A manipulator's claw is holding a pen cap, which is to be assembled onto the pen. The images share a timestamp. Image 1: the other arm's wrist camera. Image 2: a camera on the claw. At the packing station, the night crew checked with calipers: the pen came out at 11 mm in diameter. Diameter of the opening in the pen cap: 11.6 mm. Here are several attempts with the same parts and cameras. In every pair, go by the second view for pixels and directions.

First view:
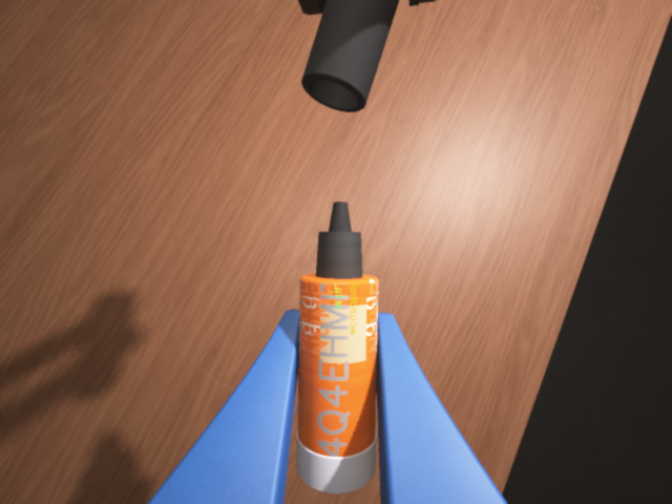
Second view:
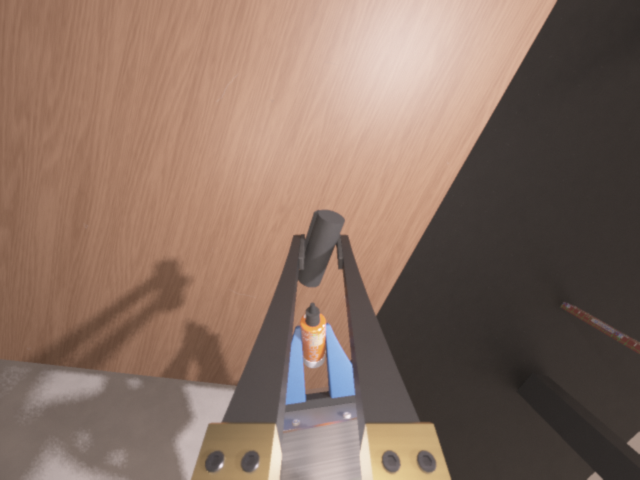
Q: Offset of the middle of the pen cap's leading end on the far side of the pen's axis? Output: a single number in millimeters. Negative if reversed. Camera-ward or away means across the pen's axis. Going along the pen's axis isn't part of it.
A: -1.8
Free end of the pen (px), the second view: (312, 304)
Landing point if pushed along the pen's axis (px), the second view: (309, 306)
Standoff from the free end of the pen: 23.9 mm

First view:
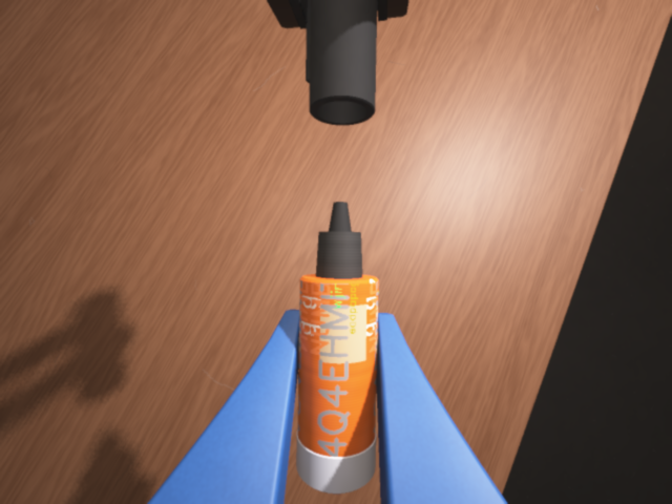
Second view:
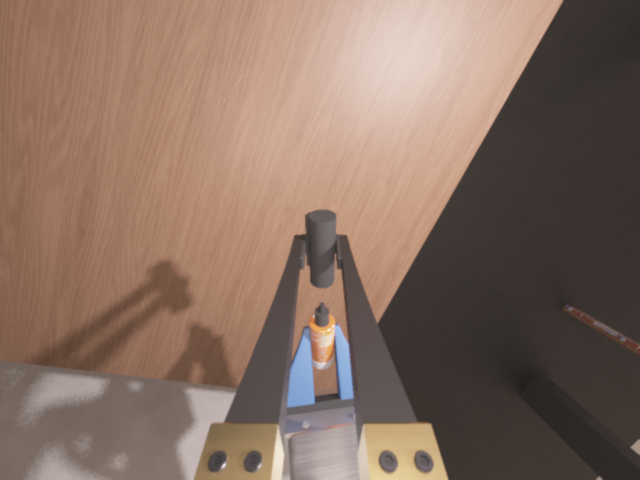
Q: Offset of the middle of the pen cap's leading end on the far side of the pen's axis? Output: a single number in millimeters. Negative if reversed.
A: 0.0
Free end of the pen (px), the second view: (322, 303)
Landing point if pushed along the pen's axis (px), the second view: (322, 303)
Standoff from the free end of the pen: 20.7 mm

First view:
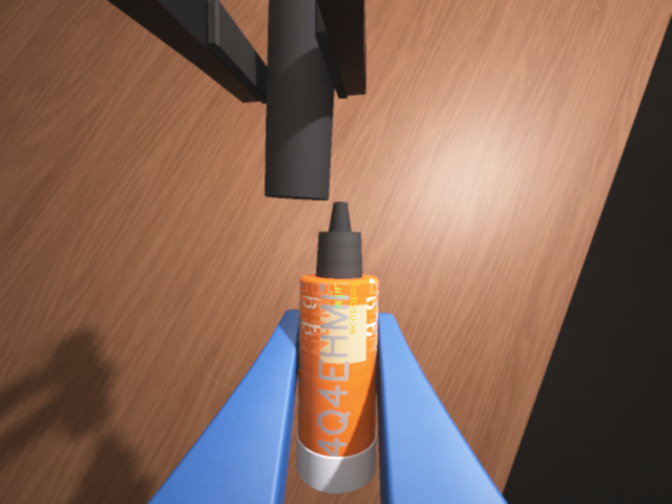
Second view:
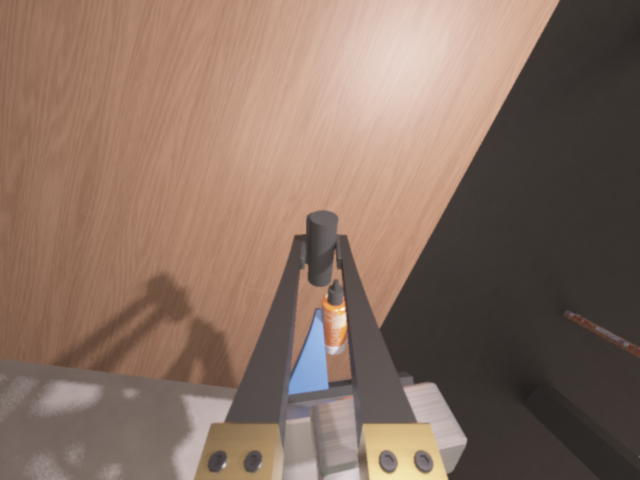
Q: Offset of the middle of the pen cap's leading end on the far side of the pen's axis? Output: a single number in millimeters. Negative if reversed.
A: 0.1
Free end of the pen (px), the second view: (336, 280)
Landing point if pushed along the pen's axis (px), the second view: (319, 280)
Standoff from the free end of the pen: 1.1 mm

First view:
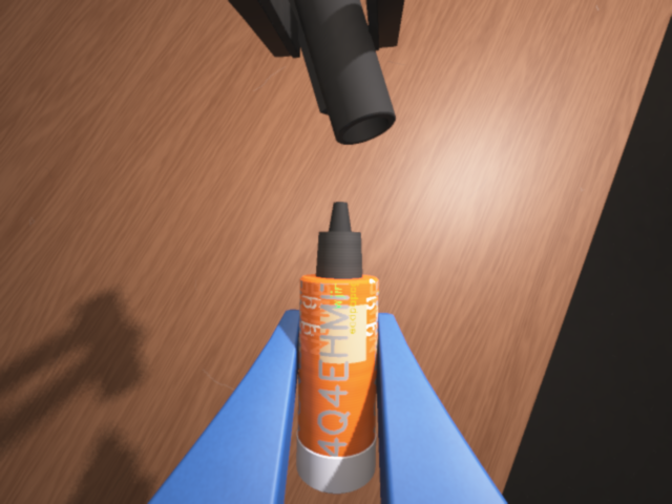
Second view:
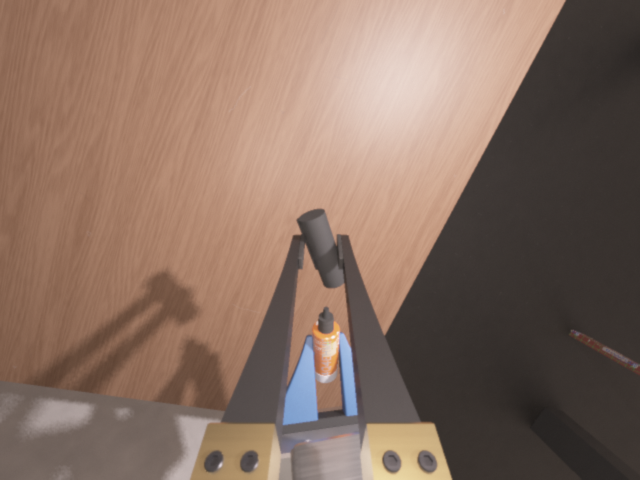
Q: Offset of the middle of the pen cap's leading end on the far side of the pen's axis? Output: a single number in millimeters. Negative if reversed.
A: 4.7
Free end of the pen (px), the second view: (326, 308)
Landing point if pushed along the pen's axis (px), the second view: (334, 303)
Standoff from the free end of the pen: 18.1 mm

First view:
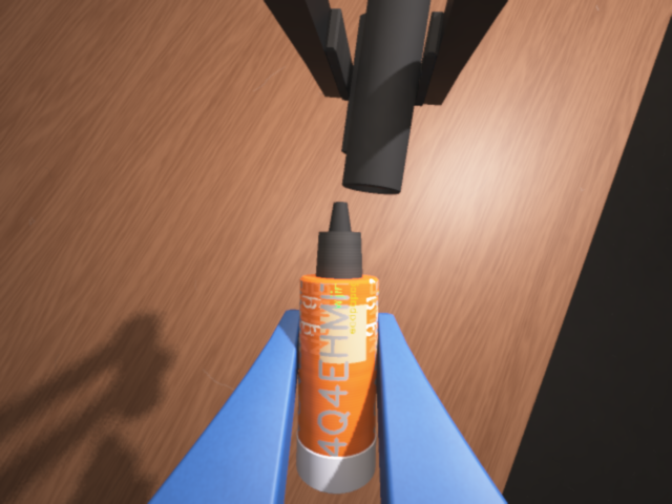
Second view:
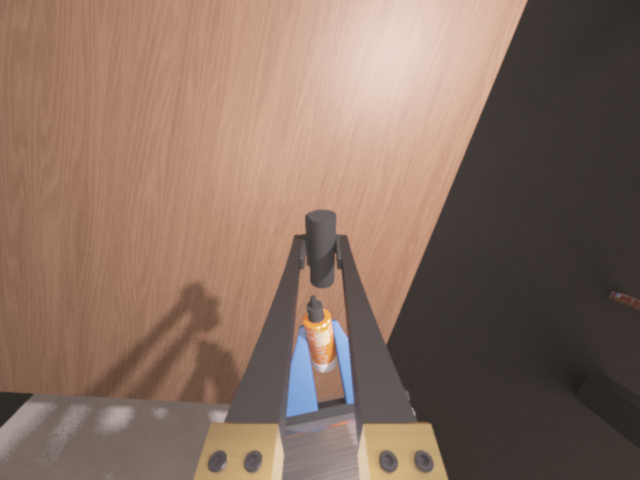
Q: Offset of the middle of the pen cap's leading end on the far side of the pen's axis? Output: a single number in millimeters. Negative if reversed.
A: 8.3
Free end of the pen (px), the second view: (312, 296)
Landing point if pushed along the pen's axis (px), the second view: (323, 286)
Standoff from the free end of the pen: 4.6 mm
